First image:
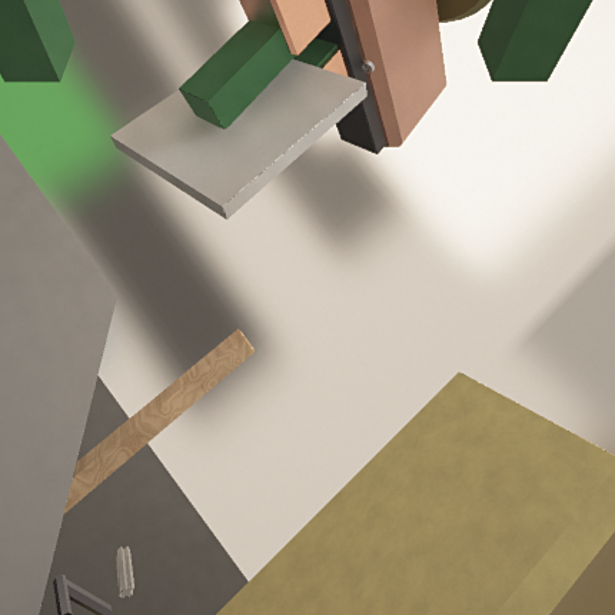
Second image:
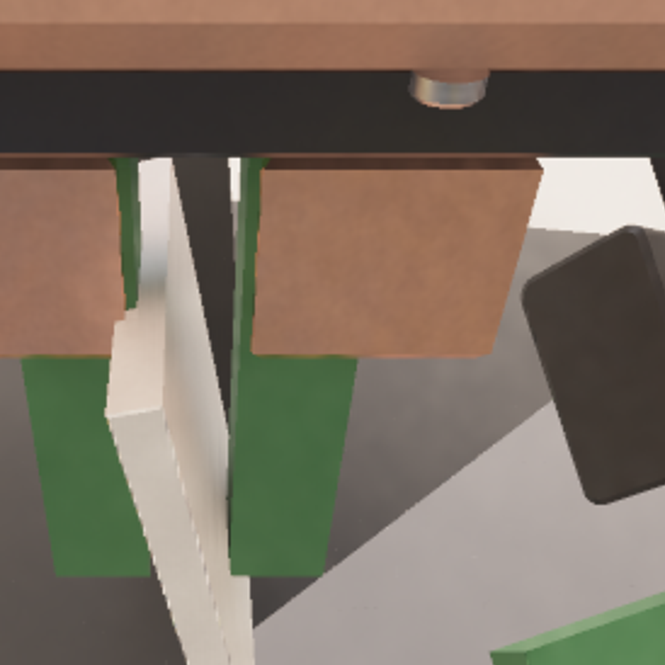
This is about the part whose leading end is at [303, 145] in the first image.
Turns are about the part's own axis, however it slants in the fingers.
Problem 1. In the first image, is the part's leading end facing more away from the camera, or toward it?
toward

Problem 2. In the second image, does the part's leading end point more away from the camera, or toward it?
away

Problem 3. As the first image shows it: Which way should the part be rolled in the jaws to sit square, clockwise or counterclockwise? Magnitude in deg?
counterclockwise, 12°

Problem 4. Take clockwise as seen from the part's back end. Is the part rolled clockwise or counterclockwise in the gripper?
counterclockwise

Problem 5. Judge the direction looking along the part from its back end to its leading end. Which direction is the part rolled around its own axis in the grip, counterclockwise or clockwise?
counterclockwise

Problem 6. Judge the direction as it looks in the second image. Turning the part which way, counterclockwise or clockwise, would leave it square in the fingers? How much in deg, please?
clockwise, 12°
